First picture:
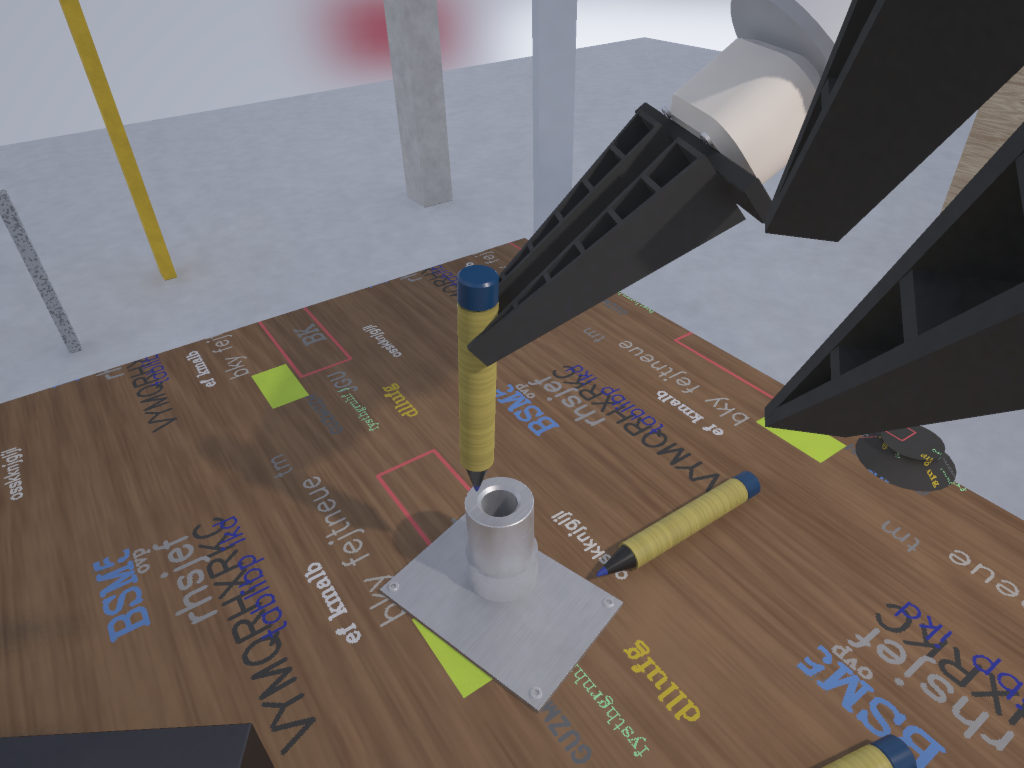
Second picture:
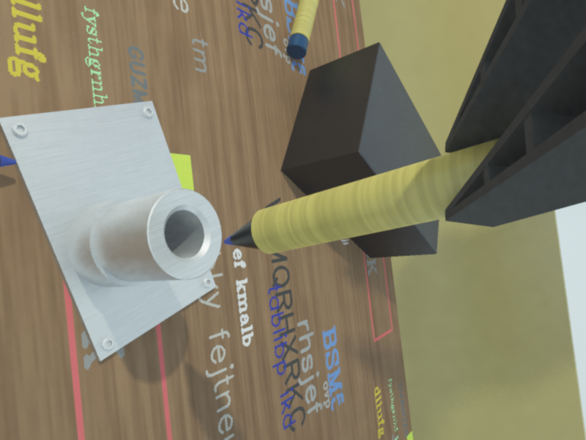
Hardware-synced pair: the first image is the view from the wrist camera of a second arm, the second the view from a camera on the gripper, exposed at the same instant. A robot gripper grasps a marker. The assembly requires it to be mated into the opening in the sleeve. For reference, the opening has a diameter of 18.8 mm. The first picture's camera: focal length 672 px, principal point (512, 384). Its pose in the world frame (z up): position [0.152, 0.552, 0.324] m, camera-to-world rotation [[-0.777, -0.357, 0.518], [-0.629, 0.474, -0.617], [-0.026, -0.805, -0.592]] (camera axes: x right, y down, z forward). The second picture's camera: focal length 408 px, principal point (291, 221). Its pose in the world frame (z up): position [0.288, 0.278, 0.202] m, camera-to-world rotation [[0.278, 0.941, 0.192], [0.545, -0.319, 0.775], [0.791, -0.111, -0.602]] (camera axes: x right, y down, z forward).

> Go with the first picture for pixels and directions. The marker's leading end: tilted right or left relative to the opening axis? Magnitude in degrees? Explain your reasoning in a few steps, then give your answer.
Leading end at (476, 490)
50 mm back along its center line: (477, 415)
If it were straight, that would be at (470, 411)
The difference has a component of 6.5 px right
At about 2.24 px/mm, that's 6.5 / 2.24 = 2.9 mm
Its rear end leans asin(2.9 / 50) = 3° that way, so its leading end points left
Final answer: 3° left

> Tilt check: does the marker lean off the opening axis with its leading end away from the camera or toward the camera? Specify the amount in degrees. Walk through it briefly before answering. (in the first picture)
Leading end at (476, 490)
50 mm back along its center line: (477, 415)
If it were straight, that would be at (470, 411)
The difference has a component of 4.8 px toward the camera
At about 1.4 px/mm, that's 4.8 / 1.4 = 3.4 mm
Its rear end leans asin(3.4 / 50) = 4° that way, so its leading end points away from the camera
Final answer: 4° away

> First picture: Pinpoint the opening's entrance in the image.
(499, 500)

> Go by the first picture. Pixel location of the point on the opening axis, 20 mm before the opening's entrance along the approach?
(497, 471)

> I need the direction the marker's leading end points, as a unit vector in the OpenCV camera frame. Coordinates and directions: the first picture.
[-0.04, 0.76, 0.64]

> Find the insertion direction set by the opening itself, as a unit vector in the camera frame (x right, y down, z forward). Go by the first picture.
[0.03, 0.81, 0.59]

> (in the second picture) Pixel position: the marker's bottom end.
(225, 241)

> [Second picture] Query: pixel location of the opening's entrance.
(188, 233)

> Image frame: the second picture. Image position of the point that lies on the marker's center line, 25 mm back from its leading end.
(273, 229)

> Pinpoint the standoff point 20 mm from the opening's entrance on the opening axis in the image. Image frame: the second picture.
(224, 228)

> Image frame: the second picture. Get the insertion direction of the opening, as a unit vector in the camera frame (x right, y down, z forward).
[-0.79, 0.11, 0.60]

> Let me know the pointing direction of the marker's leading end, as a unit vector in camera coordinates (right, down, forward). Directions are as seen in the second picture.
[-0.77, 0.20, 0.61]

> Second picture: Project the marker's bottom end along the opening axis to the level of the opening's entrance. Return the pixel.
(209, 243)

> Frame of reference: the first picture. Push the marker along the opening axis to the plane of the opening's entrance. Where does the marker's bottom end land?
(477, 503)
